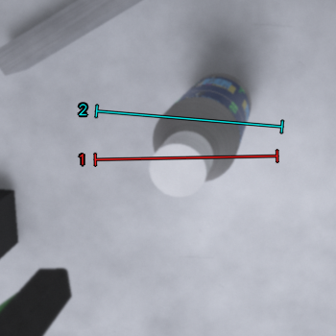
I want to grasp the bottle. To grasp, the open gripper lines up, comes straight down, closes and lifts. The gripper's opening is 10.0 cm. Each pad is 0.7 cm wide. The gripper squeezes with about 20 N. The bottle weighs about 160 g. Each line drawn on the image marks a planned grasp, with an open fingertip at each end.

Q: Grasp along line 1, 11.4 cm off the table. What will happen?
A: It's held firmly, and lifts cleanly.
